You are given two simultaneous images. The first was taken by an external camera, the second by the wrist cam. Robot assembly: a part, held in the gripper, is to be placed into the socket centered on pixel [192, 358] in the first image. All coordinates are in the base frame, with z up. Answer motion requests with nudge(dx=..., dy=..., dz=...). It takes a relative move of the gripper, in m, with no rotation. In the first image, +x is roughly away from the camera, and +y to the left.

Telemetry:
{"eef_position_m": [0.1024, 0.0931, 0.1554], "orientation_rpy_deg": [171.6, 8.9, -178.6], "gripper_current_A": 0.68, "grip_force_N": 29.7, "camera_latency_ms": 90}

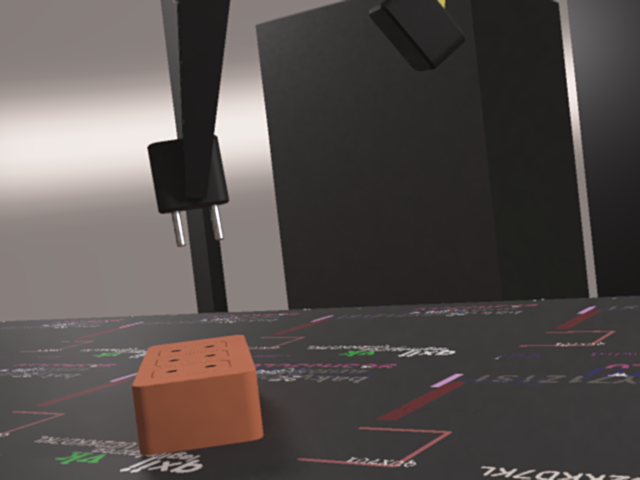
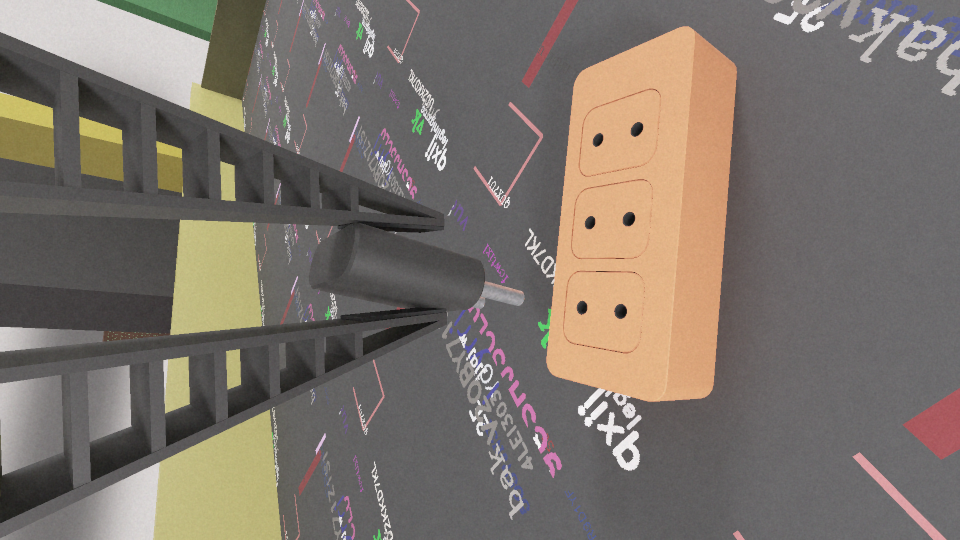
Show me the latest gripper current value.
0.68 A
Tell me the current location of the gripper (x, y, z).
[0.1024, 0.0931, 0.1554]
